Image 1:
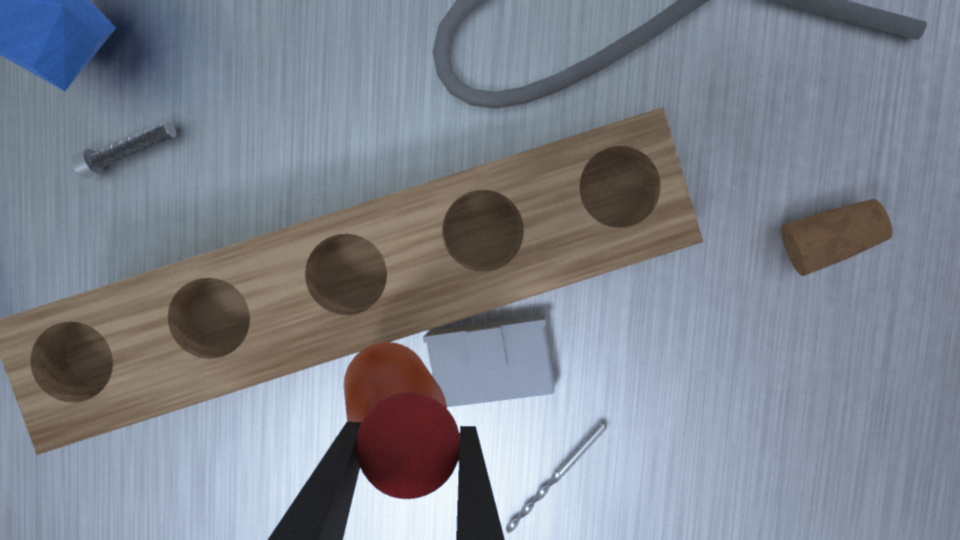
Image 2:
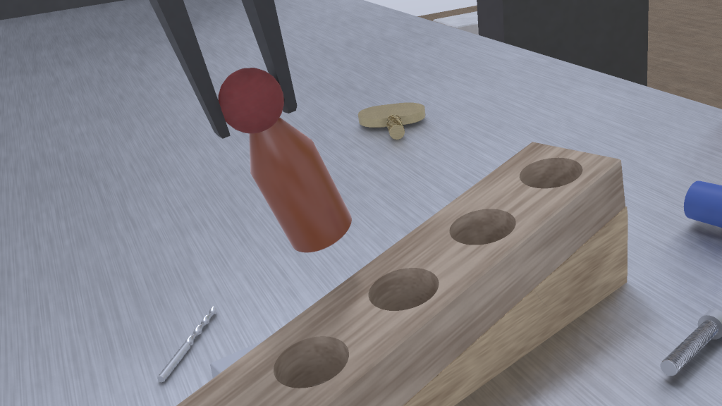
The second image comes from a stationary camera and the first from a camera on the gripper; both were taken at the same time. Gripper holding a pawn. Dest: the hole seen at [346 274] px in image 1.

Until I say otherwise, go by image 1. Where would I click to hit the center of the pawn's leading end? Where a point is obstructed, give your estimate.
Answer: [386, 383]

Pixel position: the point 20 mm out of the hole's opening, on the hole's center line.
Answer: [333, 279]

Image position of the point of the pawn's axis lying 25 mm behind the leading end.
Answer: [394, 407]

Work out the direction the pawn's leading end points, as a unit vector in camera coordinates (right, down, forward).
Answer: [-0.21, -0.07, 0.98]

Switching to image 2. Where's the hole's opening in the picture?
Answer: [403, 288]

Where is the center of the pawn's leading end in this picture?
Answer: [321, 231]

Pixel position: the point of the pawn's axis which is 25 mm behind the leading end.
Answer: [290, 173]

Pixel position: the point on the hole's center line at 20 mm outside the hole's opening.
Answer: [390, 237]

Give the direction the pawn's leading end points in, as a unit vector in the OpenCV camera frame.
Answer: [0.39, 0.77, 0.51]

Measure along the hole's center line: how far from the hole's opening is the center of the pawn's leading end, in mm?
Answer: 16.1 mm

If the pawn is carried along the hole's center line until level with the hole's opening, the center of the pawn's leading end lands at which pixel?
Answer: [333, 269]

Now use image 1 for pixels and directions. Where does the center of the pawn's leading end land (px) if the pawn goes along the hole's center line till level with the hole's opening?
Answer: [392, 371]

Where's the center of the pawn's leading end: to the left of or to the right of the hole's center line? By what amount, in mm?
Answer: 13.1 mm right

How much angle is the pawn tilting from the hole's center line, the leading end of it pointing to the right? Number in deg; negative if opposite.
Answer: -11

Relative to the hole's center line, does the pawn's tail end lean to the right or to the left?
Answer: right

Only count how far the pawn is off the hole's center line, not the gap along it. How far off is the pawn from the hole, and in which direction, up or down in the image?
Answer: 28.2 mm down

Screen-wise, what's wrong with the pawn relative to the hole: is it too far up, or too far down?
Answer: It's too far down on the screen.

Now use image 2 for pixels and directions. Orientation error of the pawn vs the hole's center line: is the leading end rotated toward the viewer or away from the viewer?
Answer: away
